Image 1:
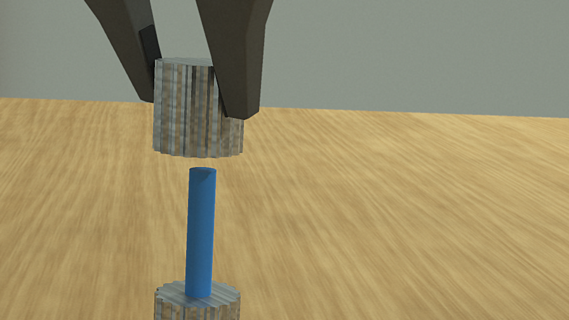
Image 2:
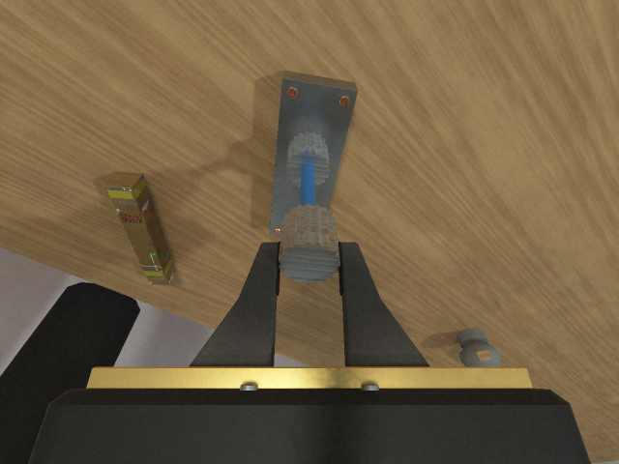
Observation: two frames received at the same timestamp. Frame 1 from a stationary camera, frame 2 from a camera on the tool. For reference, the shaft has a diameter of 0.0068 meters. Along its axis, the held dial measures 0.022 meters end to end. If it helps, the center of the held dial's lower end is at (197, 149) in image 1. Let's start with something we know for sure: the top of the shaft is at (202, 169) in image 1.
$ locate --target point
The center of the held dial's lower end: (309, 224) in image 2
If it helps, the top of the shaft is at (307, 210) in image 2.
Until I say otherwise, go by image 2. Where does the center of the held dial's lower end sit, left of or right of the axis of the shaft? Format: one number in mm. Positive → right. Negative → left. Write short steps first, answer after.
Leading end at (309, 224), shaft at (307, 210)
Gap along the axis ≈ 5.6 mm
Pushed straight on, it lands at (309, 216)
Its miss has a component of 1.9 px right
Scale that way ≈ 2.36 px/mm
Offset = 1.9 / 2.36 = 0.8 mm
Answer: 0.8
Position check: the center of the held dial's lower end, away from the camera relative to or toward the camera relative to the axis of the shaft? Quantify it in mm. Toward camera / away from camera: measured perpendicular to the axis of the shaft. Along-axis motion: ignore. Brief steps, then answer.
Image 2: leading end at (309, 224), shaft at (307, 210)
Image 1: leading end at (197, 149), shaft at (202, 169)
Let g be the gap along the axis, d the offset away from image 2's camera, and s the offset to the right in image 2
s ≈ 0.8 mm
In image 2 it looks 5.7 mm out along the axis: 0.62 g + 0.78 d = 5.7
In image 1 it looks 4.9 mm out along the axis: 0.98 g - 0.15 d - 0.14 s = 4.9
Solving: g = 5.6 mm, d = 2.9 mm
Answer: Away, 2.9 mm
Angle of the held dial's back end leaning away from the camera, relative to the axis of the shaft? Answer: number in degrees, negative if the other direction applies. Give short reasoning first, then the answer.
If it were straight, the held dial would be seen about 41° from end-on
It's seen about 41° from end-on
Its back end leans 41 - 41 = 0°
Answer: 0
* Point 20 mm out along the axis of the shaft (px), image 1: (206, 90)
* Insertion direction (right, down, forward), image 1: [-0.06, 0.98, 0.19]
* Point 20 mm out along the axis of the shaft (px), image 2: (307, 244)
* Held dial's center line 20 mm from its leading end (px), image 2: (309, 261)
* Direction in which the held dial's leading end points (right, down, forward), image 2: [0.00, -0.68, 0.74]
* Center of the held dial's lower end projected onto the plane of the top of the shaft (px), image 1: (197, 171)
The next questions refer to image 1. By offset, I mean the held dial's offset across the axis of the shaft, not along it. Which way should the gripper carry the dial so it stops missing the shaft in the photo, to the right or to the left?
It should carry it to the right.
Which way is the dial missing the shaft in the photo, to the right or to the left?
It's missing it to the left.
